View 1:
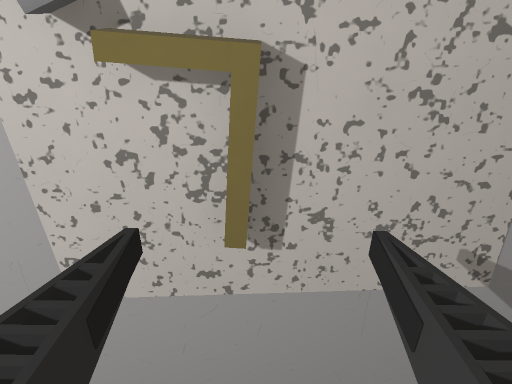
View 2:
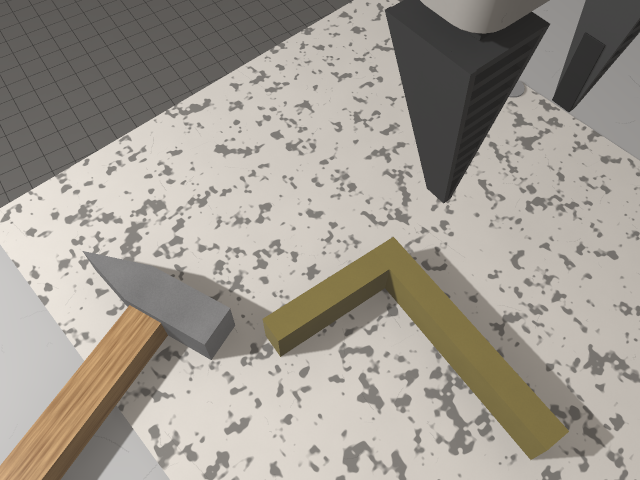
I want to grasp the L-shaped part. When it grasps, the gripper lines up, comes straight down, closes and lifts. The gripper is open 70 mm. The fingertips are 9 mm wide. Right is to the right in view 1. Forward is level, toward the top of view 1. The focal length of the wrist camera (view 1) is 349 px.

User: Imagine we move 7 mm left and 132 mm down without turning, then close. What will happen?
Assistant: It's held firmly, and lifts cleanly.
